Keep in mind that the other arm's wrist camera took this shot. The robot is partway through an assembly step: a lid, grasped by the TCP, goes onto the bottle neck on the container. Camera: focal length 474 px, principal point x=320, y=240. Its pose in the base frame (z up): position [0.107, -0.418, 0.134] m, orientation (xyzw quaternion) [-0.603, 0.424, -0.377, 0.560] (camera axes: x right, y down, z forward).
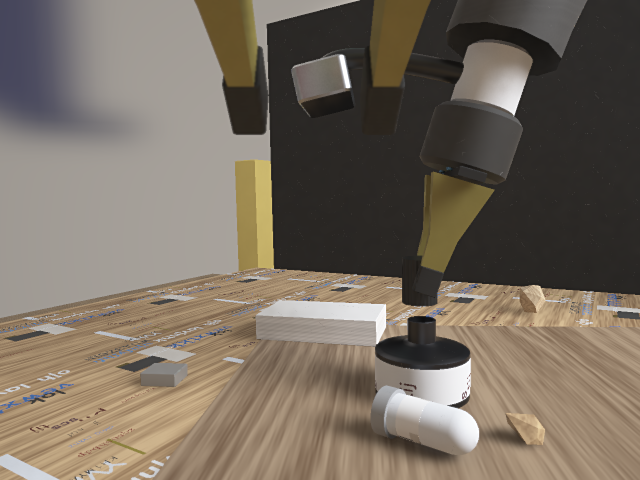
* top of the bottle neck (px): x=421, y=319
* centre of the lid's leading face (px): x=419, y=302
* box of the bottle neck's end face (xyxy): [407, 315, 435, 322]
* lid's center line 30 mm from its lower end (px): x=419, y=259
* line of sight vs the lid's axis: 77 deg
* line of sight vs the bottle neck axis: 76 deg
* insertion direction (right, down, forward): [0.02, 1.00, 0.09]
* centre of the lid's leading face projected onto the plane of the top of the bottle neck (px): x=419, y=315
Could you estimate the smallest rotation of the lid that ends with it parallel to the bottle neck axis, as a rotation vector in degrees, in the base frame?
[0, 0, 0]
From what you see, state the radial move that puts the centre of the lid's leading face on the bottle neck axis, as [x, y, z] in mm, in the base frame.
[-10.1, -2.8, 0.0]
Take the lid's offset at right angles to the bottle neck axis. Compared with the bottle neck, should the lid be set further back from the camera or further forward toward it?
Further forward
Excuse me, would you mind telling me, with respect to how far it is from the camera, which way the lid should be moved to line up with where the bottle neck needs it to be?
Nearer the camera
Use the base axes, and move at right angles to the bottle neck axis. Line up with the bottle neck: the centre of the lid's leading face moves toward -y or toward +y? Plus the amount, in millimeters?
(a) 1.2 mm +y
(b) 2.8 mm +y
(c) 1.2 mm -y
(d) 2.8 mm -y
d
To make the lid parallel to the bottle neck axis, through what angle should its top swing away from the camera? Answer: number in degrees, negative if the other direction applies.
0
